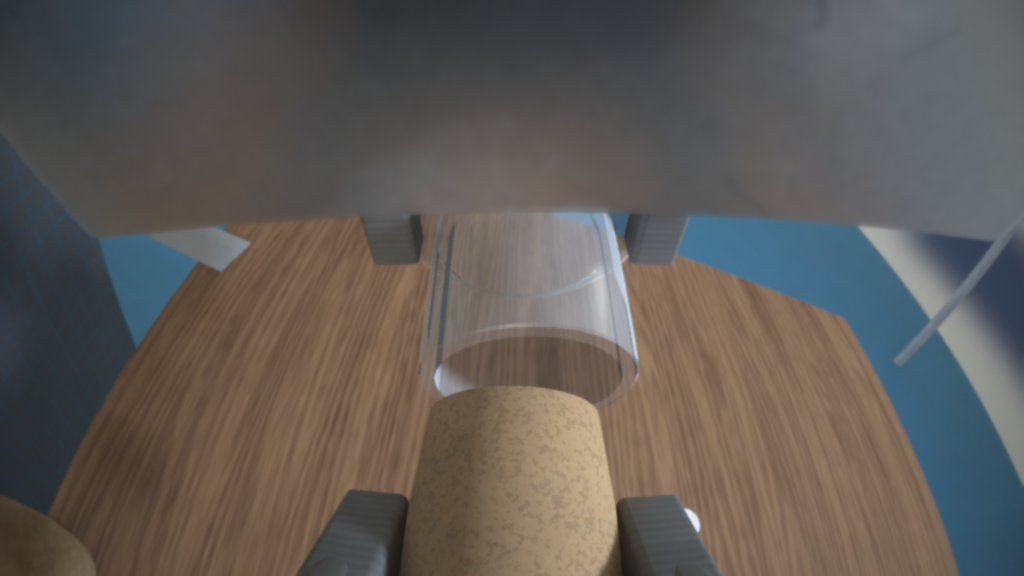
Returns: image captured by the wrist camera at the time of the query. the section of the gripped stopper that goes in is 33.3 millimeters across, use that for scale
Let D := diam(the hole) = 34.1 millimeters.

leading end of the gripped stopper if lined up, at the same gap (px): (529, 420)
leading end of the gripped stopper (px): (513, 421)
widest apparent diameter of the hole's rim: 187 px
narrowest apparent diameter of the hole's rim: 81 px
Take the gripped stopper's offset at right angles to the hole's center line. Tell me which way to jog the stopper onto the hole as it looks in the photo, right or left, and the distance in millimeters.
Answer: Right, 2.8 millimeters
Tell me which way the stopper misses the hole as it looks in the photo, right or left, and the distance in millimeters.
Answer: Left, 2.8 millimeters
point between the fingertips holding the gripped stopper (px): (512, 522)
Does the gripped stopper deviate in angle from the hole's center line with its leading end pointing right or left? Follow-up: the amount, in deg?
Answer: 1° right
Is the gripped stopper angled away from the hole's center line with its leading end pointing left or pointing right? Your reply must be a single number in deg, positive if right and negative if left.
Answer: 1
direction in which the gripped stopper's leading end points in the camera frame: [0.02, -0.81, 0.59]
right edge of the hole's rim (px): (620, 381)
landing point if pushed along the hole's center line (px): (513, 384)
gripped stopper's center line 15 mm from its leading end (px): (512, 505)
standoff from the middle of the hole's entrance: 7.0 mm
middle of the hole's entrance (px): (528, 384)
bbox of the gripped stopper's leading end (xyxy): [429, 386, 598, 445]
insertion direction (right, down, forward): [0.00, -0.81, 0.59]
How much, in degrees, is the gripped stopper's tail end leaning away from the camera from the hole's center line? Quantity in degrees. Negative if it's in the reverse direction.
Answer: 0
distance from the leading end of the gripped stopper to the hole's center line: 2.8 mm
